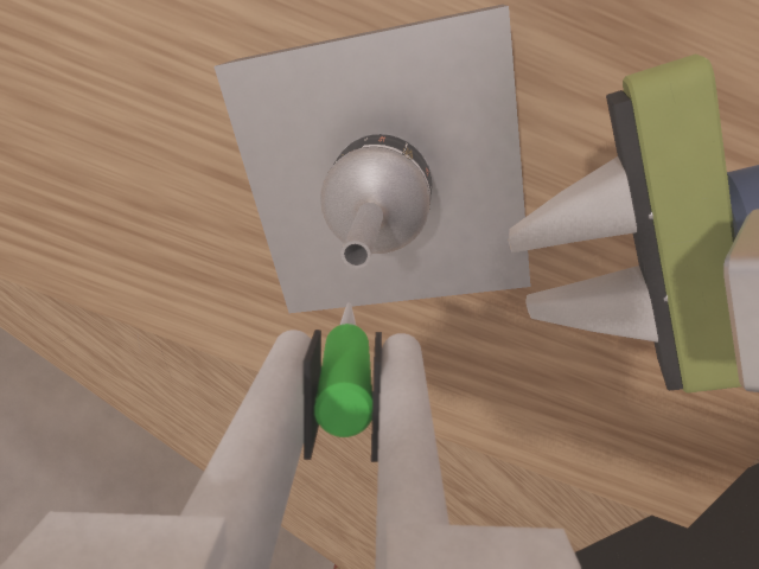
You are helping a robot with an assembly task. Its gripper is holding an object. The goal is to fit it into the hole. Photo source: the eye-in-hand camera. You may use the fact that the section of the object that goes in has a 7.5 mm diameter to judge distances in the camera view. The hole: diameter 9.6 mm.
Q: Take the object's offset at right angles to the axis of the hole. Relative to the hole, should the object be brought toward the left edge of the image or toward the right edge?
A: It should be brought toward the left edge.

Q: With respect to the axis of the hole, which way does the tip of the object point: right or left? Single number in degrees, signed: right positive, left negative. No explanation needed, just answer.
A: -4

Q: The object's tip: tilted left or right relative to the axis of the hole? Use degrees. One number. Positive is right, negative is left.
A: -4

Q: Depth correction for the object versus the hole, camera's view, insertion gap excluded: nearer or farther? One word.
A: nearer

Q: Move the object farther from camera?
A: No

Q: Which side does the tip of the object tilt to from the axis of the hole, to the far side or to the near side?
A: Far side

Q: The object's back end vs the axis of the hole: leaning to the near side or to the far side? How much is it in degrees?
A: Near side, 18°

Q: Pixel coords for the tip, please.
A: [348, 304]

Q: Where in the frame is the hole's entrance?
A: [355, 254]

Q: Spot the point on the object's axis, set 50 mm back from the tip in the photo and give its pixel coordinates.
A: [347, 349]

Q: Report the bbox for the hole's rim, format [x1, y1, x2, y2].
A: [344, 243, 367, 265]

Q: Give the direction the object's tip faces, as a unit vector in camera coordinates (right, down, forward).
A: [-0.04, -0.21, 0.98]

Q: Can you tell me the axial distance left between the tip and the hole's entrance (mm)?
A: 31.2 mm

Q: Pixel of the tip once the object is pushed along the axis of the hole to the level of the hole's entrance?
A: [361, 266]
